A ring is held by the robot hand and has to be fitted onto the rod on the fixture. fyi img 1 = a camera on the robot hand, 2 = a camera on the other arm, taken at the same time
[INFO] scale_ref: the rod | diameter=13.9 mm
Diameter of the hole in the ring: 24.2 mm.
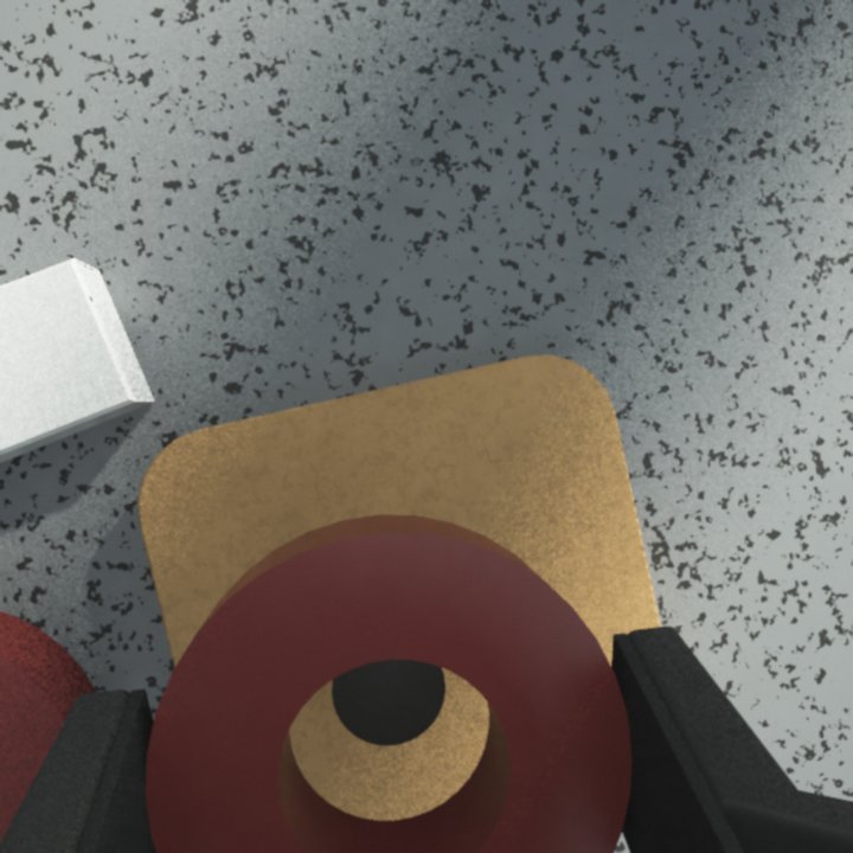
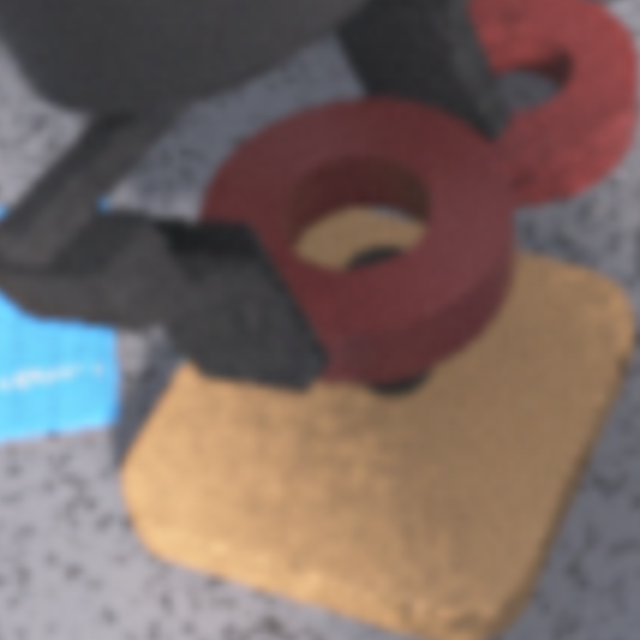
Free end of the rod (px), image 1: (389, 689)
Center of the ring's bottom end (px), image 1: (390, 722)
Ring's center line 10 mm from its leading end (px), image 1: (394, 760)
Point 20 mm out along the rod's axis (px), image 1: (397, 766)
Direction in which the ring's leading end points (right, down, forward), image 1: [-0.09, -0.03, 1.00]
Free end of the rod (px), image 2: (382, 276)
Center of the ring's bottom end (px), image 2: (364, 263)
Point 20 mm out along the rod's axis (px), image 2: (370, 195)
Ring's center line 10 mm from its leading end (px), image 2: (357, 223)
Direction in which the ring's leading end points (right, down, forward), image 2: [0.02, 0.67, 0.74]
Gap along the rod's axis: 1 mm
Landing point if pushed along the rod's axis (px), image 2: (364, 268)
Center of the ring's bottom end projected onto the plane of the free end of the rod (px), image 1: (389, 717)
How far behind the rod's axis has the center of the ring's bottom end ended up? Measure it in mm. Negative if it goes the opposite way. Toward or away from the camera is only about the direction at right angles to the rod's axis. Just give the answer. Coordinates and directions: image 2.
2
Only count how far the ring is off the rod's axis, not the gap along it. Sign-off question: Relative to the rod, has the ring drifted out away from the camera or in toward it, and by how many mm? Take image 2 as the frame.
Out away from the camera, 2 mm
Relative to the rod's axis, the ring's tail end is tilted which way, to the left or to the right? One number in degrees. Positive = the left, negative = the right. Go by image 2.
0.1
